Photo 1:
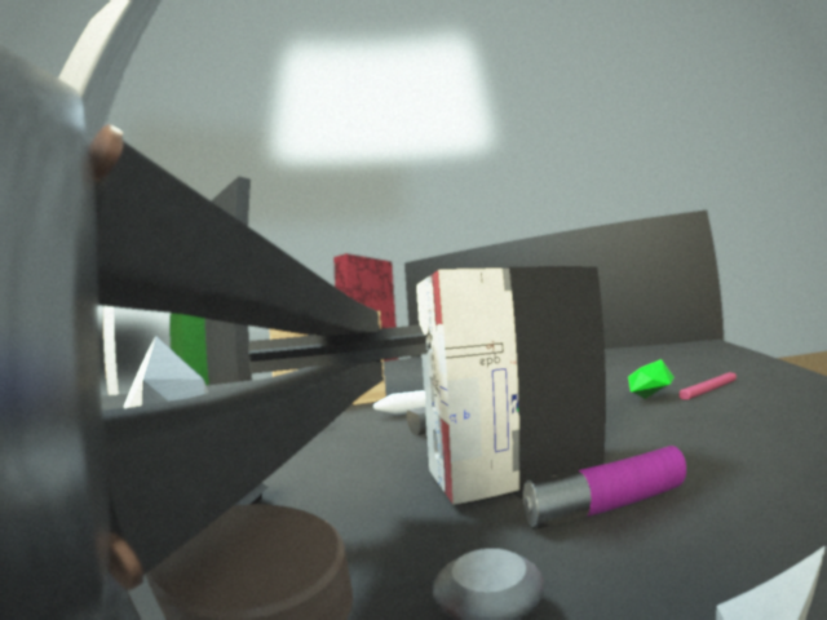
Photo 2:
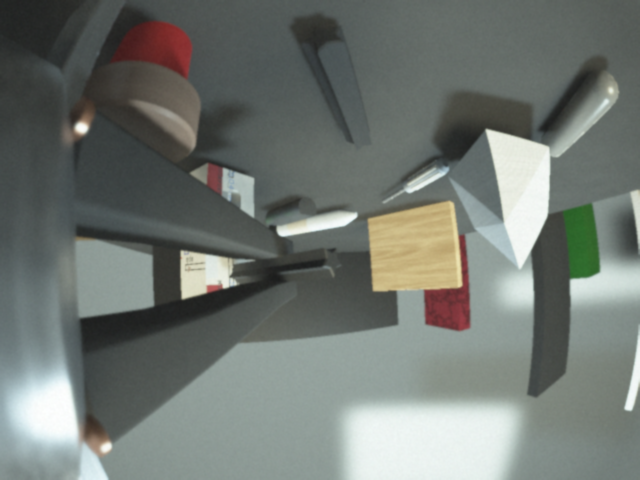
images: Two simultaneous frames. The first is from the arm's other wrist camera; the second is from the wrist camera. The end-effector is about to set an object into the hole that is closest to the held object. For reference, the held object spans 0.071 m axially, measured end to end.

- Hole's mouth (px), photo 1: [429, 340]
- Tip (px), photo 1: [423, 340]
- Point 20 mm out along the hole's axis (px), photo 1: [382, 343]
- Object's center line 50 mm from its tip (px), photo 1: [302, 353]
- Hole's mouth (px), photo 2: [237, 273]
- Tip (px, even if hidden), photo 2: [238, 273]
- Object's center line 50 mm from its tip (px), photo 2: [297, 265]
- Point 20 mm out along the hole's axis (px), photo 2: [260, 272]
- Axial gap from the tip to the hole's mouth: 2.7 mm
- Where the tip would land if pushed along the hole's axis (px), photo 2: [235, 273]
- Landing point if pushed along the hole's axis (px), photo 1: [429, 340]
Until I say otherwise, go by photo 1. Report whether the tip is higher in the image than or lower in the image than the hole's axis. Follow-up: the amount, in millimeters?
Lower, 0.1 mm
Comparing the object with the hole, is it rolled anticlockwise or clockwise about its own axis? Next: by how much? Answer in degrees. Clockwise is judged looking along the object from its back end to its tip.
Anticlockwise, 2°
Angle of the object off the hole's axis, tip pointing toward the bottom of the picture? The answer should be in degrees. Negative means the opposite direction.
-2
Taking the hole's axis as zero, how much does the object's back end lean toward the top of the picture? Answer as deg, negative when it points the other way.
-2
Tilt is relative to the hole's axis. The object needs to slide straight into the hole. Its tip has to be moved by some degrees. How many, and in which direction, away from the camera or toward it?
8 degrees, toward the camera.
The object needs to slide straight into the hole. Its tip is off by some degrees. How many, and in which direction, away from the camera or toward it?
8 degrees, away from the camera.
